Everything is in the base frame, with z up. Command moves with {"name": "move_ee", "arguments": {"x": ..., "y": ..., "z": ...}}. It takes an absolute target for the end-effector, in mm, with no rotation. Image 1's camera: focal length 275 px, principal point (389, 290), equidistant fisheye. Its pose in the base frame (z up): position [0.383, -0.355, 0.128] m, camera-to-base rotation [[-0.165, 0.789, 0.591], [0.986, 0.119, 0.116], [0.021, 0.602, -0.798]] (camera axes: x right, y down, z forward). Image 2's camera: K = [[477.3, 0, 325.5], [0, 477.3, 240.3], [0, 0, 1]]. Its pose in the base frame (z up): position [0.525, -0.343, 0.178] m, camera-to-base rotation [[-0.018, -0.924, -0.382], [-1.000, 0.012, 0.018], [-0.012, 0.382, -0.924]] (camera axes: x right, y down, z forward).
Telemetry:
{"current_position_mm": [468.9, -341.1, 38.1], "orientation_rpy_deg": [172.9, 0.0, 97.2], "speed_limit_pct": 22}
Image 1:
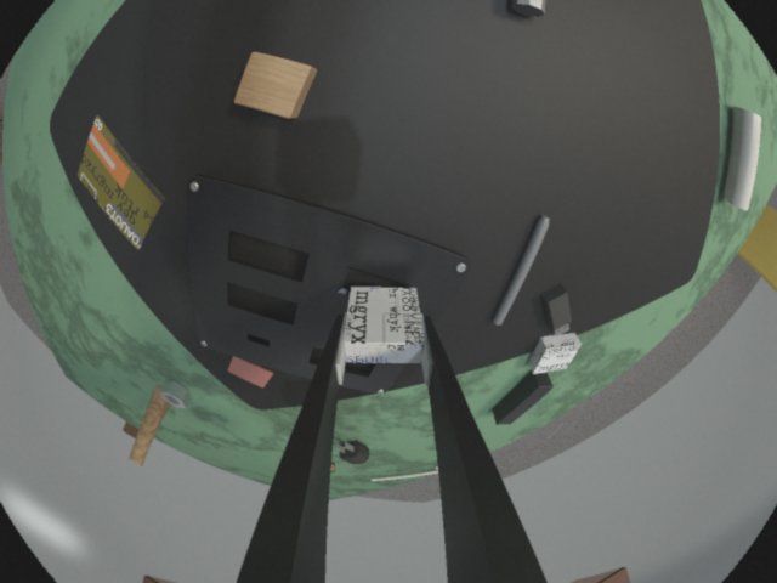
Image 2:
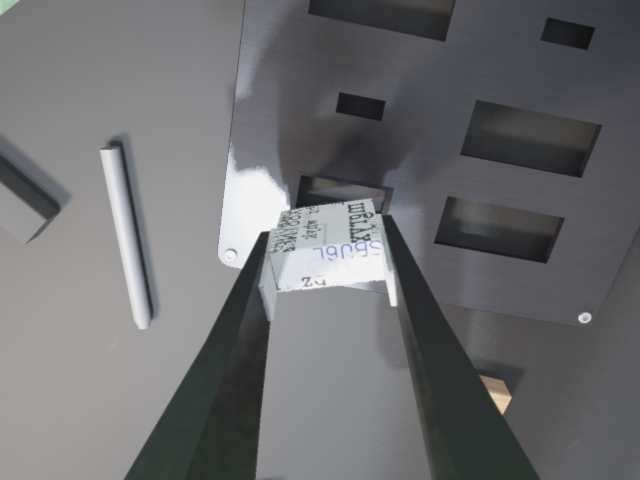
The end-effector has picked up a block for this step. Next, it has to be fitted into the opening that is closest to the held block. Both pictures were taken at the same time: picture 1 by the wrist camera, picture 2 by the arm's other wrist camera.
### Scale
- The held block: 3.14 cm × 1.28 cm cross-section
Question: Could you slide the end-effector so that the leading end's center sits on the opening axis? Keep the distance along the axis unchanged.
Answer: {"name": "move_ee", "arguments": {"x": 472.5, "y": -345.5, "z": 38.1}}
